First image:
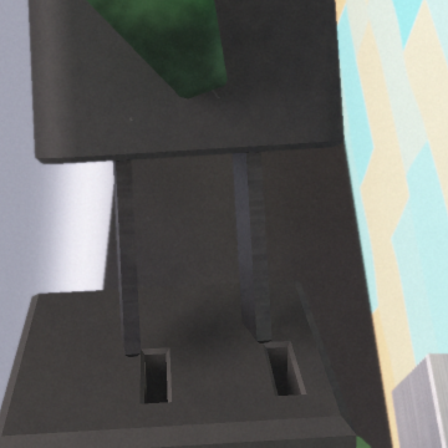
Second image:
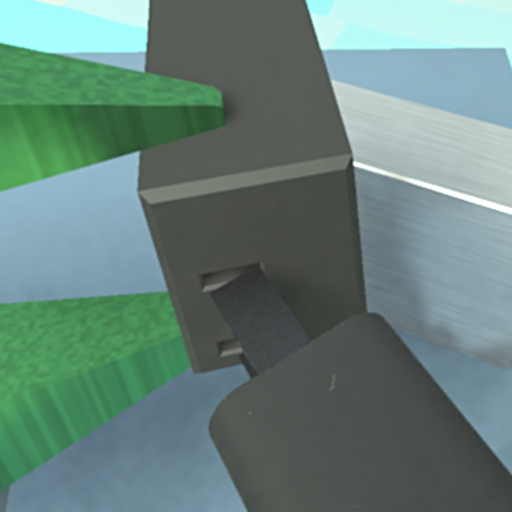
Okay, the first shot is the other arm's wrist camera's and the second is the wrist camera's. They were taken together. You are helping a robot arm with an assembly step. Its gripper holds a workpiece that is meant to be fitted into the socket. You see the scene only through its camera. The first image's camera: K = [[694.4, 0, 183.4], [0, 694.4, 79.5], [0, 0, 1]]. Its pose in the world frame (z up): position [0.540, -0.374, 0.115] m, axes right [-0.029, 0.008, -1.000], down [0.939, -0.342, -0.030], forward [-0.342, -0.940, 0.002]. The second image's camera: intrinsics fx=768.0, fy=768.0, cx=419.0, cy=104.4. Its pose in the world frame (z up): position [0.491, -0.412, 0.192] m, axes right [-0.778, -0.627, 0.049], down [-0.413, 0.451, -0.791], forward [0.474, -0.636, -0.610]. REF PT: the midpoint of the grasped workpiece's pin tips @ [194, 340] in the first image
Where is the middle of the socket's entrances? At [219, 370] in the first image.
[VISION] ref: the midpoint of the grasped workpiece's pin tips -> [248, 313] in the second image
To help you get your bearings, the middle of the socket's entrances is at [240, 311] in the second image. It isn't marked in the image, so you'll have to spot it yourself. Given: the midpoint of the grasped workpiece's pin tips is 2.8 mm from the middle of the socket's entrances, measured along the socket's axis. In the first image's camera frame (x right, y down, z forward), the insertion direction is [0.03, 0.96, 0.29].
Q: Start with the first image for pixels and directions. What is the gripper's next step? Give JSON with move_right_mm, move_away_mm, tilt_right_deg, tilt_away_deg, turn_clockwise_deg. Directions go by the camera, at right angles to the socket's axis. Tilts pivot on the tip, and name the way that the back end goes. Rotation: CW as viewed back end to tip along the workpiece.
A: {"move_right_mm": 2.4, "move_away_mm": -1.0, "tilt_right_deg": 2, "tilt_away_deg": -20, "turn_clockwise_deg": 6}
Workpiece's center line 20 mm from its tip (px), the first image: [183, 139]
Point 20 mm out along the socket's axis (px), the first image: [216, 186]
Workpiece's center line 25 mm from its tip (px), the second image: [350, 474]
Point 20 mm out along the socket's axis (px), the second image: [253, 455]
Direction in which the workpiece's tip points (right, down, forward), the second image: [-0.56, -0.46, 0.69]
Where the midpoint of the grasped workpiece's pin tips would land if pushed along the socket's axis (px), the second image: [247, 296]
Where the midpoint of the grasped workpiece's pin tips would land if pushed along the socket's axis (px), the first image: [195, 364]

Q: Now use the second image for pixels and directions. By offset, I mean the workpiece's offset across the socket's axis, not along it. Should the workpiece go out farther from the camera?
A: Yes

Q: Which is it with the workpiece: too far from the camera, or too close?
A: Too close to the camera, 2 mm.
